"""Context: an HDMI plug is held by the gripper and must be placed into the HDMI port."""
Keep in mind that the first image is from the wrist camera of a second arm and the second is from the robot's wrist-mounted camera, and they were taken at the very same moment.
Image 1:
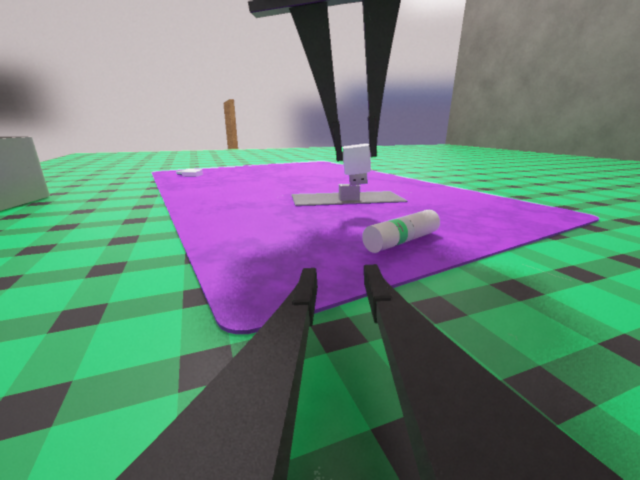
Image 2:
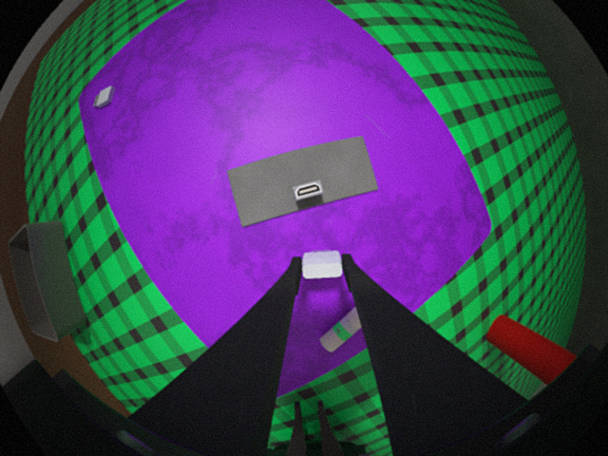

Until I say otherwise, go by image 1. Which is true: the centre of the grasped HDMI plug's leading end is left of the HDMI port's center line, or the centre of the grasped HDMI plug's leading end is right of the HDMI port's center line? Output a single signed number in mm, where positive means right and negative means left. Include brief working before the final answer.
Lower end at [358, 184], HDMI port at [349, 184]
Gap along the axis ≈ 7.8 mm
Pushed straight in, it lands at [358, 194]
Its miss has a component of 8.9 px right
Scale that way ≈ 1.2 px/mm
Offset = 8.9 / 1.2 = 7.4 mm
Answer: 7.4

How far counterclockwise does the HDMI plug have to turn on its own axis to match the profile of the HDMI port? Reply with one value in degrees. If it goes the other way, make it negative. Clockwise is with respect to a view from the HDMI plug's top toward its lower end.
11

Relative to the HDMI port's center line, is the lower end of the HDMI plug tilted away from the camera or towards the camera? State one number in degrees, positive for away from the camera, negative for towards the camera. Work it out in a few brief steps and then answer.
If it were straight, the HDMI plug would be seen about 80° from end-on
It's seen about 74° from end-on
Its top leans 80 - 74 = 6° towards the camera, so its lower end points away from the camera
Answer: 6

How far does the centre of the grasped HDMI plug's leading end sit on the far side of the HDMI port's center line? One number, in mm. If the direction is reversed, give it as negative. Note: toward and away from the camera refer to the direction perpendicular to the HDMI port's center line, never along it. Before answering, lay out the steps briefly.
Lower end at [358, 184], HDMI port at [349, 184]
Gap along the axis ≈ 7.8 mm
Pushed straight in, it lands at [358, 194]
Its miss has a component of 9.2 px towards the camera
Scale that way ≈ 0.24 px/mm
Offset = 9.2 / 0.24 = 38.3 mm
Answer: -38.3

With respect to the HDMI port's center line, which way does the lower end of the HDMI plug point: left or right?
right
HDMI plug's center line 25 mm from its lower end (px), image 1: [356, 151]
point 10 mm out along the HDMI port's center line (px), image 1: [349, 173]
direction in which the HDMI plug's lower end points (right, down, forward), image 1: [0.13, 0.89, 0.43]
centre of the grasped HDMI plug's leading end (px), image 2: [321, 253]
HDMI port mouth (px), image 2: [308, 189]
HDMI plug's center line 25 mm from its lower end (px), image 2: [322, 268]
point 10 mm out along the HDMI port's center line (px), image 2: [309, 188]
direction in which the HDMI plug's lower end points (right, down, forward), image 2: [0.04, -0.22, 0.97]
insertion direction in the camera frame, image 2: [-0.08, -0.12, 0.99]
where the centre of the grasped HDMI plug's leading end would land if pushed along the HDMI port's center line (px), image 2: [319, 250]

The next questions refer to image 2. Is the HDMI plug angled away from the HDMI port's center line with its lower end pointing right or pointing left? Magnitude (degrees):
right, 7°

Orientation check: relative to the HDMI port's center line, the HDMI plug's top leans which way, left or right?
left
